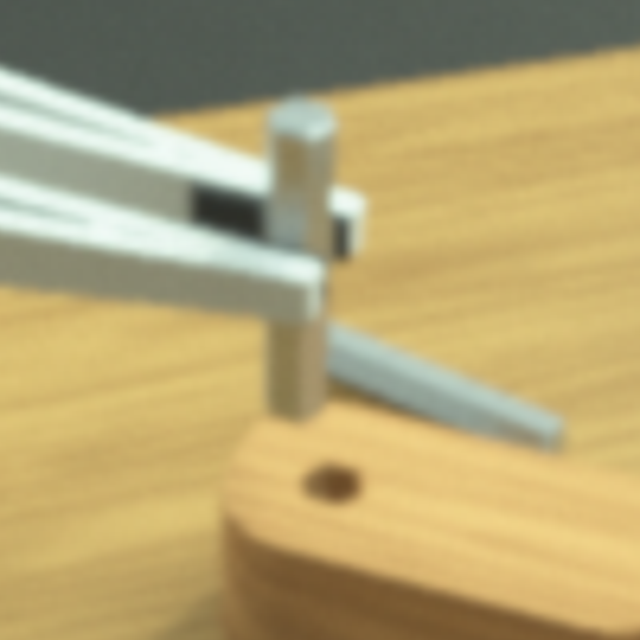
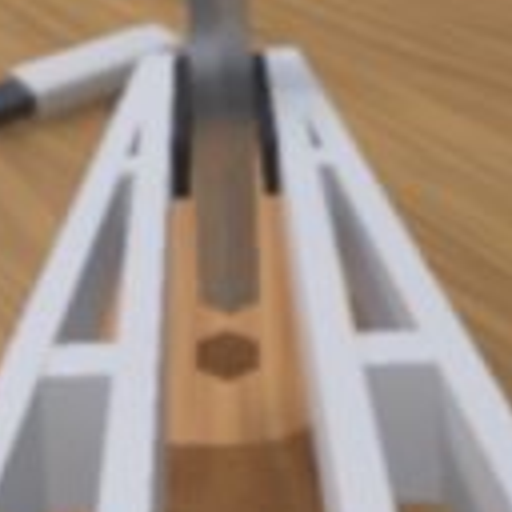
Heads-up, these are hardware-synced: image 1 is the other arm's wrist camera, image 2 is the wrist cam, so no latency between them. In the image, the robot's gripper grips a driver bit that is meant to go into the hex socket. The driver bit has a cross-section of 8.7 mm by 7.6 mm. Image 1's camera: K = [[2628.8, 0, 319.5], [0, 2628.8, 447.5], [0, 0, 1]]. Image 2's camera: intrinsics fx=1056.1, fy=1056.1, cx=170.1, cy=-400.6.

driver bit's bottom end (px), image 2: (228, 294)
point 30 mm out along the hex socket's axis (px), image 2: (217, 120)
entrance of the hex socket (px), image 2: (227, 354)
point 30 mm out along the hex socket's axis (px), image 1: (340, 297)
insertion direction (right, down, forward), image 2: [0.05, 1.00, 0.01]
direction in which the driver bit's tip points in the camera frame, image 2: [0.04, 1.00, 0.01]
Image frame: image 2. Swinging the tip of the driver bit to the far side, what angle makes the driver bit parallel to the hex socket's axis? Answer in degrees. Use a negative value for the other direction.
0
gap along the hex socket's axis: 0.0114 m
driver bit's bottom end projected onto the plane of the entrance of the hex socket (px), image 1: (291, 476)
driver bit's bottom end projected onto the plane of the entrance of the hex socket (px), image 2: (233, 387)
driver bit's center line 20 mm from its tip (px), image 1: (297, 280)
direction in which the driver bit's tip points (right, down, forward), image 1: [-0.03, 0.78, 0.63]
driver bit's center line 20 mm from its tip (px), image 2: (223, 131)
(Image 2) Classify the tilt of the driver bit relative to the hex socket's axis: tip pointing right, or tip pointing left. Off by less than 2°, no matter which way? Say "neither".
neither
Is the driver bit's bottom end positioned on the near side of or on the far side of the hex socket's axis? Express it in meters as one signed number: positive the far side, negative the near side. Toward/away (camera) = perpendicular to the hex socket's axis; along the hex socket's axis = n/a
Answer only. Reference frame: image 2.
-0.0055
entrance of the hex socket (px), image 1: (332, 484)
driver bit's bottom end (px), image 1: (293, 407)
